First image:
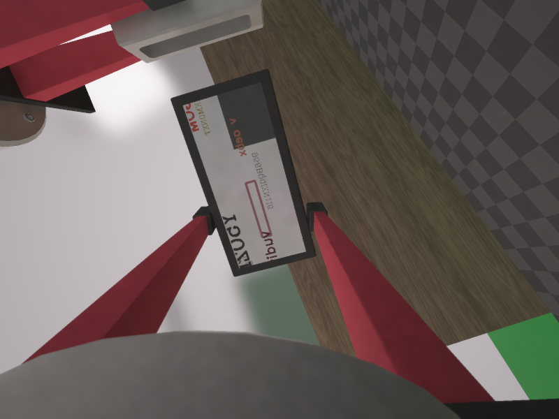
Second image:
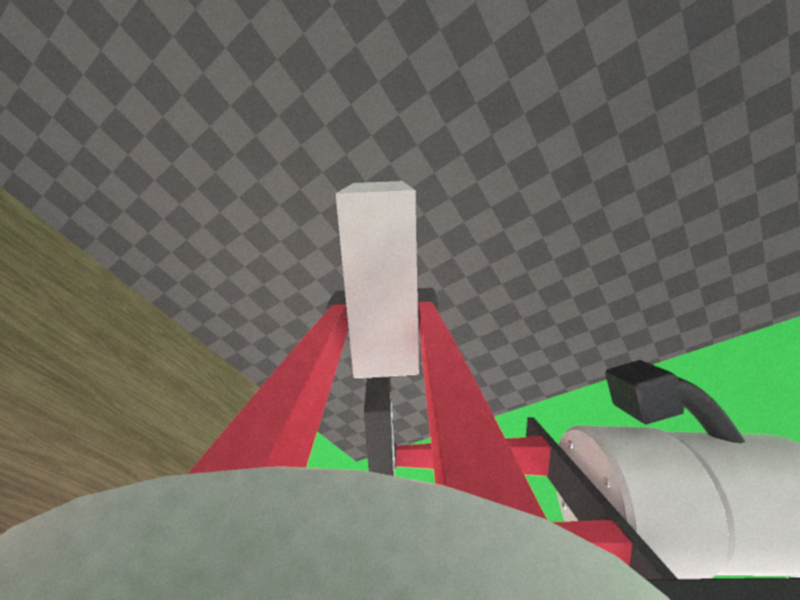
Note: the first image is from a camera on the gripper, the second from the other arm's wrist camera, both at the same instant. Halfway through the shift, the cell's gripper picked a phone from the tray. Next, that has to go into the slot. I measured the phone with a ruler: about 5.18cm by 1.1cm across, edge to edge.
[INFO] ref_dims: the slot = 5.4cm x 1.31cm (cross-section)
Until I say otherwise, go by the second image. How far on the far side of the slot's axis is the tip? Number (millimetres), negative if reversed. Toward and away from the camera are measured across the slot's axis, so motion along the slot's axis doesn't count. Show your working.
The second image: tip at [378, 374], slot at [383, 335]
The first image: tip at [220, 85], slot at [197, 37]
Let g be the gap along the axis, d the offset away from the second image's camera, and s the offset to the right in the second image
s ≈ -3.5 mm
In the second image it looks 18.0 mm out along the axis: 0.89 g - 0.46 d - 0.01 s = 18.0
In the first image it looks 4.1 mm across the axis (right is positive): 0.99 d - 0.13 s = 4.1
Solving: g = 22.1 mm, d = 3.7 mm
=> 3.7

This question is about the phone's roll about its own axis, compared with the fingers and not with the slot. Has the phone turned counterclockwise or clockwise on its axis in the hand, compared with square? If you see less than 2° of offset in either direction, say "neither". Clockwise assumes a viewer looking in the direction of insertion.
neither

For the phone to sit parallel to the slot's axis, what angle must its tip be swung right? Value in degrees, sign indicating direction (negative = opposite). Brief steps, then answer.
Tip at [378, 374]
50 mm back along its center line: [383, 456]
If it were straight, that would be at [383, 456]
The difference has a component of 0.7 px left
At about 1.92 px/mm, that's 0.7 / 1.92 = 0.4 mm
Its rear end leans asin(0.4 / 50) = 0° that way
=> 0
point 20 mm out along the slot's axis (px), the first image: [210, 81]
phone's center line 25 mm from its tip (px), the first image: [235, 134]
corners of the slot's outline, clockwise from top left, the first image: [137, 48], [249, 13], [252, 27], [151, 59]
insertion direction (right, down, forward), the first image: [-0.27, -0.94, -0.23]
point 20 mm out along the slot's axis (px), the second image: [385, 374]
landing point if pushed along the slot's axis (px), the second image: [375, 332]
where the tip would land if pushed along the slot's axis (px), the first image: [206, 38]
